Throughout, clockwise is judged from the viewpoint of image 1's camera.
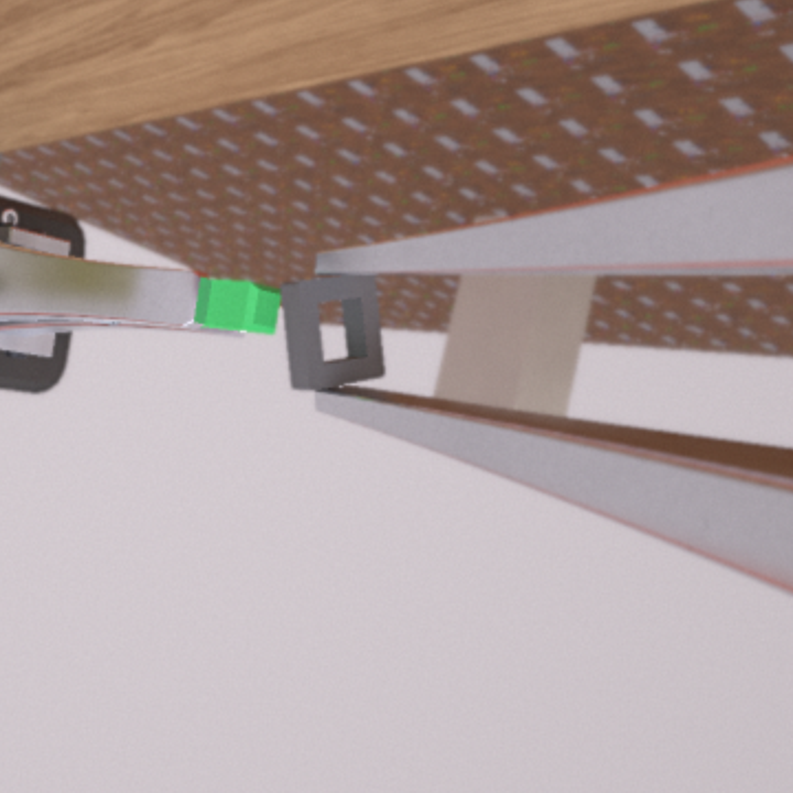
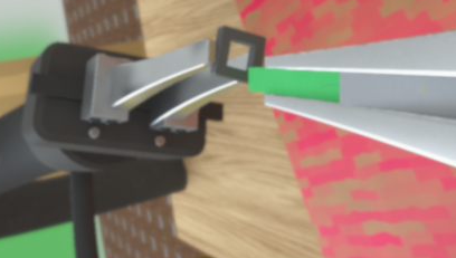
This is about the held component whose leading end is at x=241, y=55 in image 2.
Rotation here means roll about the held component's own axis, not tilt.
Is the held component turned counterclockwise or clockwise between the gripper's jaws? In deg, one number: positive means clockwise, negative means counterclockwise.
-4
